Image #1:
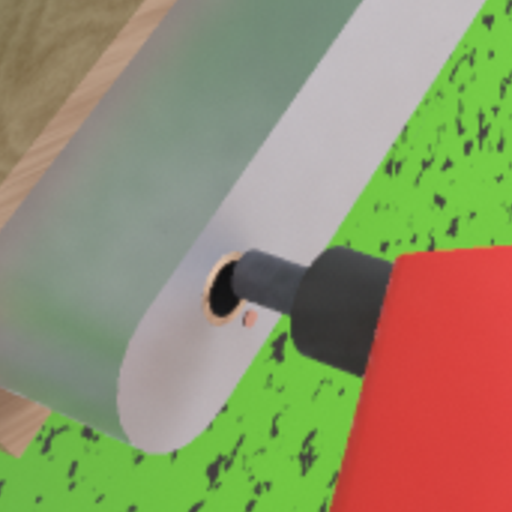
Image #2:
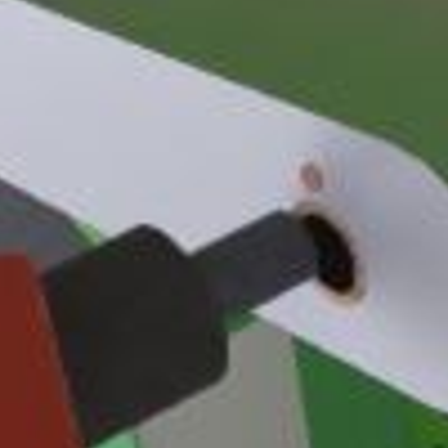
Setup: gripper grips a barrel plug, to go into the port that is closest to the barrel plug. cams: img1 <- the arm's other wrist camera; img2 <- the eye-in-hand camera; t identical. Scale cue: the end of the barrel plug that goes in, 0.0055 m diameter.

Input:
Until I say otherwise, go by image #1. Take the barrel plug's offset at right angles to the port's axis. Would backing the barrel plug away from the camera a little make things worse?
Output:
Yes
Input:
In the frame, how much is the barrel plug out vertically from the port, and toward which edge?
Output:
2 mm, toward the top edge
